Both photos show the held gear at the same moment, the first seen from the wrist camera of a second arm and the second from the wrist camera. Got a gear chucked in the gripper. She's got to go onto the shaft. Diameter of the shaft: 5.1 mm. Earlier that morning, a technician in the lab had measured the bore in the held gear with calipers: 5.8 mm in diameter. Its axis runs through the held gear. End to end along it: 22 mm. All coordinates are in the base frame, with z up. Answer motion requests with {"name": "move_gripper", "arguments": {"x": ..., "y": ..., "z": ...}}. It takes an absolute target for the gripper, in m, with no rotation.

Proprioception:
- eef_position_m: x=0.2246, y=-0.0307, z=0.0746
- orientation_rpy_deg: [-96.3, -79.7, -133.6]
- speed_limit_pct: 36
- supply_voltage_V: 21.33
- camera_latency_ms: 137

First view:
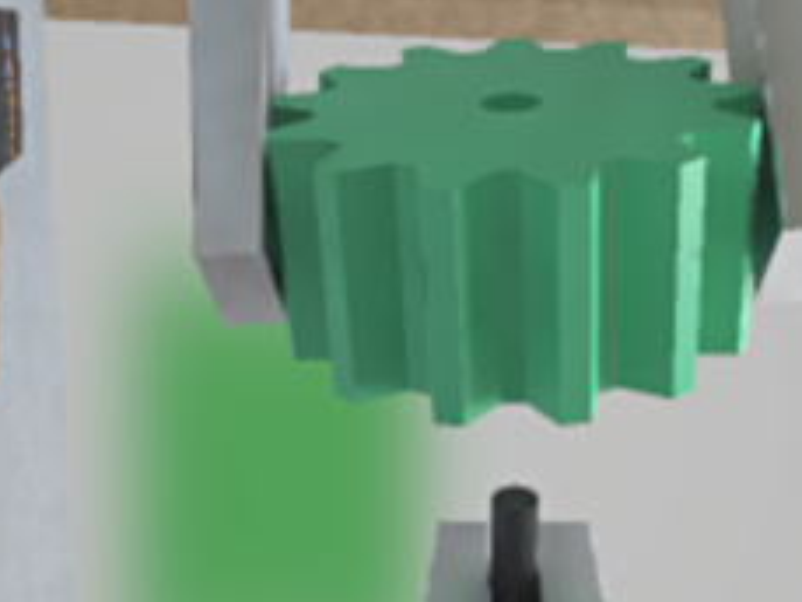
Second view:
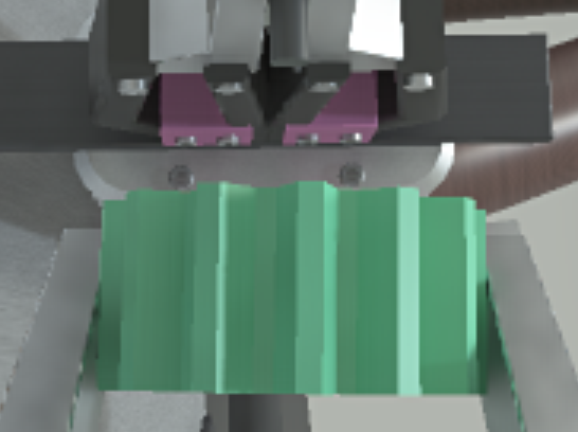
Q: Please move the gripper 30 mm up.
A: {"name": "move_gripper", "arguments": {"x": 0.2246, "y": -0.0307, "z": 0.1046}}
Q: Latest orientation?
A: [-96.3, -79.7, -133.6]
